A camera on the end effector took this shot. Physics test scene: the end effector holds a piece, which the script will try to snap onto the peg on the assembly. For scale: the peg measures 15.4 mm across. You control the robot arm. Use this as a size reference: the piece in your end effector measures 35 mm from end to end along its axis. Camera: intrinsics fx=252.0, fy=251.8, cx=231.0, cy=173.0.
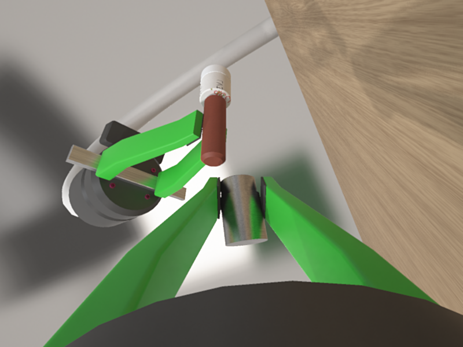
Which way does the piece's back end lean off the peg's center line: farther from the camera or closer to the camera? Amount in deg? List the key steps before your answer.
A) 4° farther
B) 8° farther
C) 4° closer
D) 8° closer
If it were straight, the piece would be seen about 62° from end-on
It's seen about 70° from end-on
Its back end leans 70 - 62 = 8° farther from the camera, so its leading end points closer to the camera
Final answer: B
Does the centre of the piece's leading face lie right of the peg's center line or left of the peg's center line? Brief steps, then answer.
Leading end at (237, 181), peg at (213, 162)
Gap along the axis ≈ 12.8 mm
Pushed straight on, it lands at (236, 162)
Its miss has a component of 23.6 px right
Scale that way ≈ 1.66 px/mm
Offset = 23.6 / 1.66 = 14.2 mm
Final answer: Right
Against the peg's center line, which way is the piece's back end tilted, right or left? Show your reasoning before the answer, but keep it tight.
Leading end at (237, 181)
30 mm back along its center line: (245, 233)
If it were straight, that would be at (238, 232)
The difference has a component of 7.3 px right
At about 1.9 px/mm, that's 7.3 / 1.9 = 3.8 mm
Its back end leans asin(3.8 / 30) = 7° that way, so its leading end points left
Final answer: Right
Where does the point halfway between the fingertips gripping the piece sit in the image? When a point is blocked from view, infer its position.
(240, 192)
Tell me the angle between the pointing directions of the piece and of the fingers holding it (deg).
52
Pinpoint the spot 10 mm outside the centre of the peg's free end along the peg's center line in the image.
(212, 176)
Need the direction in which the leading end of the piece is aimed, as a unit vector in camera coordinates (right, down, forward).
[-0.13, -0.92, 0.37]
